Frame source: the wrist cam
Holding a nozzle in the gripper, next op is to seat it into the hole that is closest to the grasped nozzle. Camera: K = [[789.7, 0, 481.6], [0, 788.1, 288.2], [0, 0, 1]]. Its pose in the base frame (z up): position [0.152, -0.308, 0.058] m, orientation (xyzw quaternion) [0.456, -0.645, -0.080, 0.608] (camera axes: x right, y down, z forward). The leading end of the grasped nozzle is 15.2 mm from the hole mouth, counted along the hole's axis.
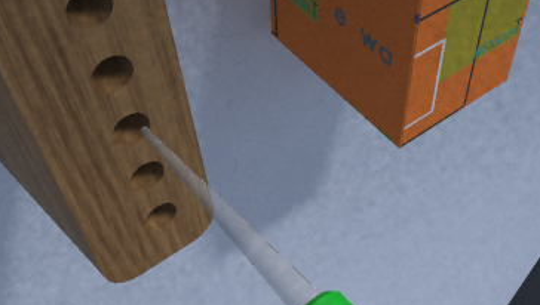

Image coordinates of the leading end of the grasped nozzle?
[143, 129]
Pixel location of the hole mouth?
[112, 74]
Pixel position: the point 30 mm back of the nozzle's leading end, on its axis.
[266, 260]
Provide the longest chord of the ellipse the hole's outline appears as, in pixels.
46 px
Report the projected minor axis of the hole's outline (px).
34 px
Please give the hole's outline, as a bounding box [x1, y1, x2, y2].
[91, 55, 133, 93]
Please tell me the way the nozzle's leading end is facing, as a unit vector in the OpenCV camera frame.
[-0.70, -0.70, 0.15]
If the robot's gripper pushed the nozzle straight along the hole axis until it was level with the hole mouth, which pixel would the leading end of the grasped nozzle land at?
[87, 72]
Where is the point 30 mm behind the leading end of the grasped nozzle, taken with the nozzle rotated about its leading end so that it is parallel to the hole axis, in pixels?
[264, 250]
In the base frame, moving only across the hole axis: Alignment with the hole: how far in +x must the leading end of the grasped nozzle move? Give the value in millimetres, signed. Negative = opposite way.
-3
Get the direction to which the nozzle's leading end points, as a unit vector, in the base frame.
[0.11, 0.01, -0.99]
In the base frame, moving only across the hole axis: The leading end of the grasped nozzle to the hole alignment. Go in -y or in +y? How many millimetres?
-y, 4 mm
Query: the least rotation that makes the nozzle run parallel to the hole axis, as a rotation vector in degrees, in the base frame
[-1, 6, 0]
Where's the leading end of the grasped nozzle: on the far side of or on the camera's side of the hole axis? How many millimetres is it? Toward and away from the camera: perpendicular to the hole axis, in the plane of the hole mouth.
camera's side, 4 mm
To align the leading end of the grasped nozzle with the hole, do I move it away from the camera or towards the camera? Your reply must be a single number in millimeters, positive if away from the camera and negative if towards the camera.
4
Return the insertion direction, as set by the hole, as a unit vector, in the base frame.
[0.00, 0.00, -1.00]
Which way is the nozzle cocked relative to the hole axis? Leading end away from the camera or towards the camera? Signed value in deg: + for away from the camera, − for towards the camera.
-6
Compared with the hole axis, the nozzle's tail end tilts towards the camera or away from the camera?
away
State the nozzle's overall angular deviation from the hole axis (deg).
6 deg
